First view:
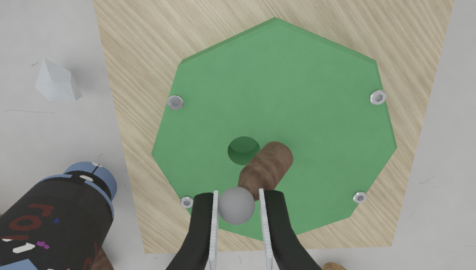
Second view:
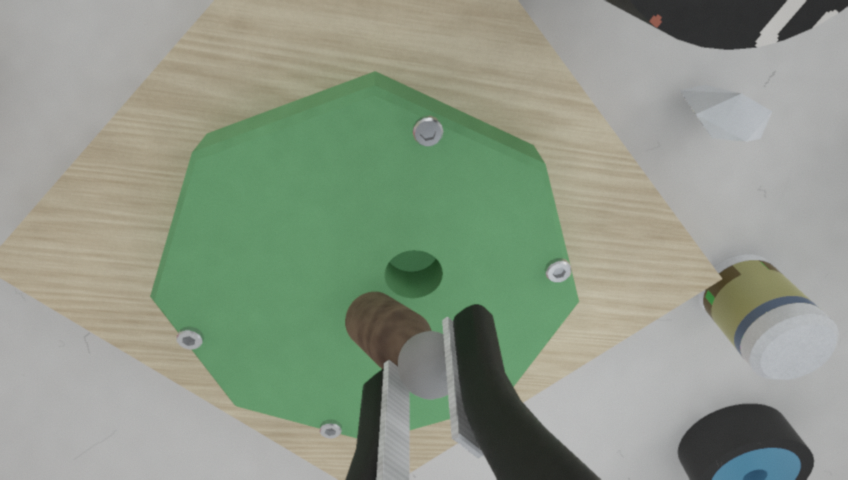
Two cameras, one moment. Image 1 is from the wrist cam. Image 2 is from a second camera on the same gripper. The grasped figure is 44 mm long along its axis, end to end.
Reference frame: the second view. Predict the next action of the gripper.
Tilt the grasped figure's back end 20 degrees left and 24 degrees to the far side, pivoting on its leading end. Shift the grasped figure 11.0 mm right and 10.1 mm to the near side. Then push it straight in.
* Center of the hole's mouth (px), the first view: (244, 151)
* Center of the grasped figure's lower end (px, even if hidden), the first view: (278, 155)
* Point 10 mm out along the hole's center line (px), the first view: (244, 162)
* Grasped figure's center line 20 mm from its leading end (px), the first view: (258, 179)
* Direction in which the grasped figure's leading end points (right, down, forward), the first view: [0.49, -0.42, 0.76]
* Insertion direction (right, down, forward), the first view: [-0.02, -0.43, 0.90]
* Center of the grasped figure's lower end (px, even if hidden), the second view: (371, 318)
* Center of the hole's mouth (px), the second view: (413, 274)
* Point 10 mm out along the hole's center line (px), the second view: (415, 298)
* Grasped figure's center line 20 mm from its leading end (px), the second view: (399, 340)
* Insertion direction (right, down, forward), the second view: [-0.06, -0.52, 0.85]
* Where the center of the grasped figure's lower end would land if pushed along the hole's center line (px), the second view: (372, 306)
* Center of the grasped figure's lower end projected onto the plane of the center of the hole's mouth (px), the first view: (276, 150)
